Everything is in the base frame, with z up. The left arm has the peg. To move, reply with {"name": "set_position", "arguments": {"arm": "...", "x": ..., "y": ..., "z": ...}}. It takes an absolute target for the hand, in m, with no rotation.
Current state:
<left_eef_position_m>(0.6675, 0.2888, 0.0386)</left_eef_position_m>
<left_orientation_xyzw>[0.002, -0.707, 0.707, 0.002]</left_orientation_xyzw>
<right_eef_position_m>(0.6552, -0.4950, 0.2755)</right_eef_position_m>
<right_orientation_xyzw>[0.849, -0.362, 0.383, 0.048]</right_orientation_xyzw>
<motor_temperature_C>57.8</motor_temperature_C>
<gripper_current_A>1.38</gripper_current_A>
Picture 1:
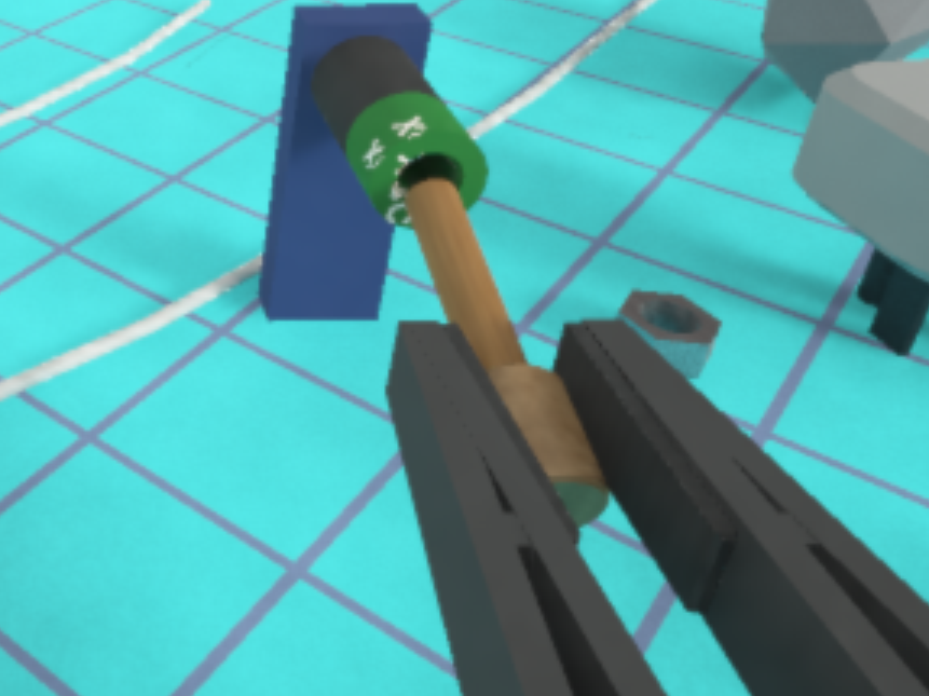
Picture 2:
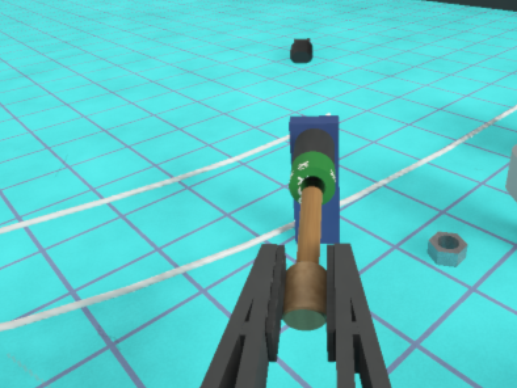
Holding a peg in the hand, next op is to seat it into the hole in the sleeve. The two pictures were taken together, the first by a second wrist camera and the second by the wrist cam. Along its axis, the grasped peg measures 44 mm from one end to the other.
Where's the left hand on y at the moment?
0.2888
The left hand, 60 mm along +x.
{"name": "set_position", "arguments": {"arm": "left", "x": 0.7275, "y": 0.2888, "z": 0.0386}}
